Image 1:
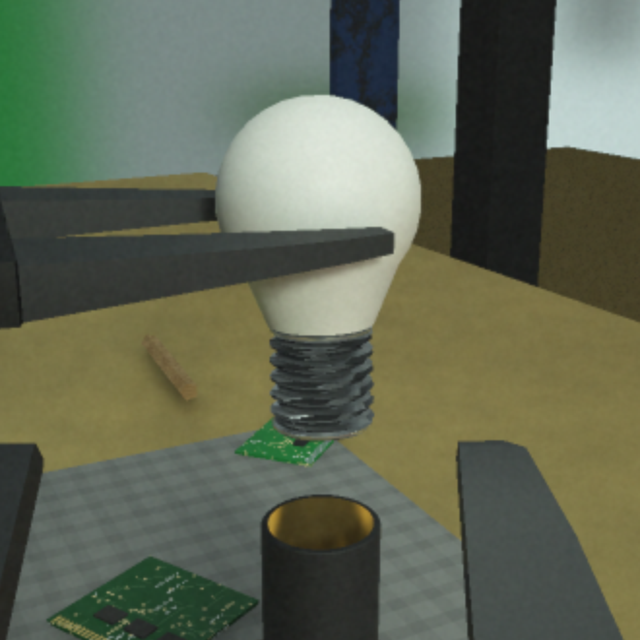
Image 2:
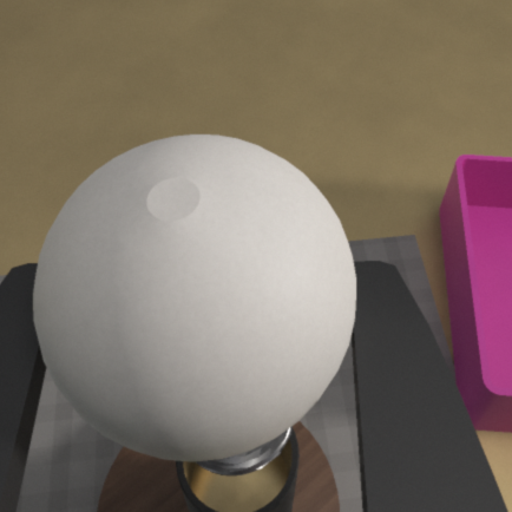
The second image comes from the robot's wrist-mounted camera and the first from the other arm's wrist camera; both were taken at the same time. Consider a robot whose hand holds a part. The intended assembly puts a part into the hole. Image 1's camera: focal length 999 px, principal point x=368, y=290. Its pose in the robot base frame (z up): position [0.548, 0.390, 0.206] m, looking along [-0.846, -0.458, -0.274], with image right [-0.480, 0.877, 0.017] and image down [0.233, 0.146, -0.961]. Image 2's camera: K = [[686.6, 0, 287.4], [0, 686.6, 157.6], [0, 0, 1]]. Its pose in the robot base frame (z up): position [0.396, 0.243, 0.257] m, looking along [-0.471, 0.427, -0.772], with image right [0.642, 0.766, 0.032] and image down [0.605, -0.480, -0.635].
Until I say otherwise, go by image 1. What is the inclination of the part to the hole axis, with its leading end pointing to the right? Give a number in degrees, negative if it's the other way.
1

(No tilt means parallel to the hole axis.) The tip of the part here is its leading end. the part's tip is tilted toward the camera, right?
yes

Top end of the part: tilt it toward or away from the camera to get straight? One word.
toward
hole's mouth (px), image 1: x=321, y=522
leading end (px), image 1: x=322, y=424
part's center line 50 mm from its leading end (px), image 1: x=319, y=224
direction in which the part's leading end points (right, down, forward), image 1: [0.01, 0.98, 0.21]
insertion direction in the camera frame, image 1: [-0.02, 0.96, 0.27]
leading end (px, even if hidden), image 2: x=235, y=416
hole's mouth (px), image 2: x=237, y=454
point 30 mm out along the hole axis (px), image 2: x=234, y=412
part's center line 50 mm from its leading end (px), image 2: x=204, y=308
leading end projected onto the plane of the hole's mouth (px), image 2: x=238, y=453
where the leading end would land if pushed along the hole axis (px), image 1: x=322, y=522
